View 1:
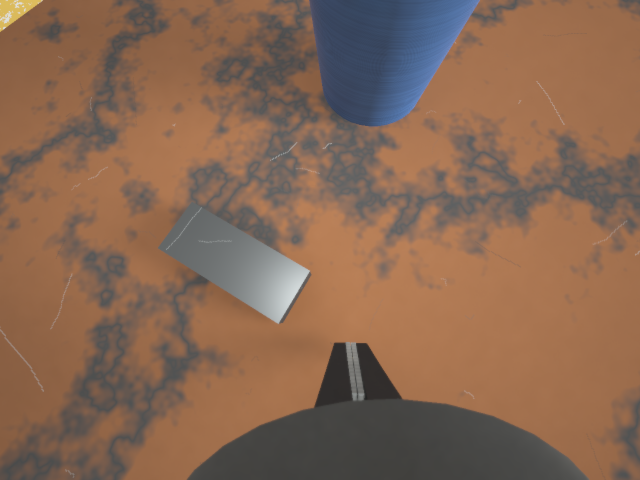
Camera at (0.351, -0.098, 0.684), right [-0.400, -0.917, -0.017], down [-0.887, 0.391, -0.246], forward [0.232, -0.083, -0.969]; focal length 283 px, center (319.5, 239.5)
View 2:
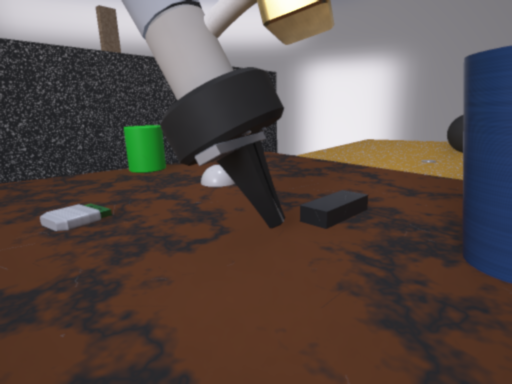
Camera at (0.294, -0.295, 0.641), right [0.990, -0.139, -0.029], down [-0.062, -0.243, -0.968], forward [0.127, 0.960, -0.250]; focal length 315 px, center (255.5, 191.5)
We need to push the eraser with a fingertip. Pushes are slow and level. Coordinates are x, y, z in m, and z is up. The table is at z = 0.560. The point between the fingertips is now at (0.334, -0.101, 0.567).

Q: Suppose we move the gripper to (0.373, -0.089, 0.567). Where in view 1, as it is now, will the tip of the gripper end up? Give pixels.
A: (283, 271)

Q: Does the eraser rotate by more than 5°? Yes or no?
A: Yes
